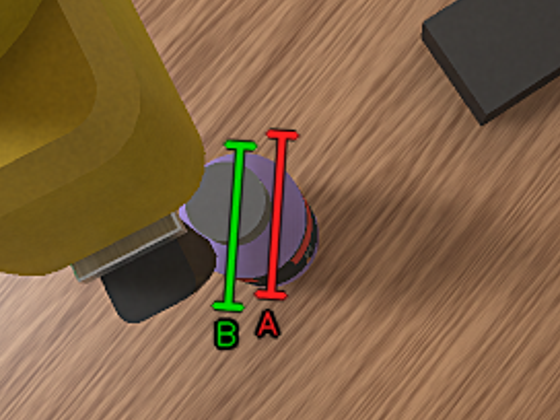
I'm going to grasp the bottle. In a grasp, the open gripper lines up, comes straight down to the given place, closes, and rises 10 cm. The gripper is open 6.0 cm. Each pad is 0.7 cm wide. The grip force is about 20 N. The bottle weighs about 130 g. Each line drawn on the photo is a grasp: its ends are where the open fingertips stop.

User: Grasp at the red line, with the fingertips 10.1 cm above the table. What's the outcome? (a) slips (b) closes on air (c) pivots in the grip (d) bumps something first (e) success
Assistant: a
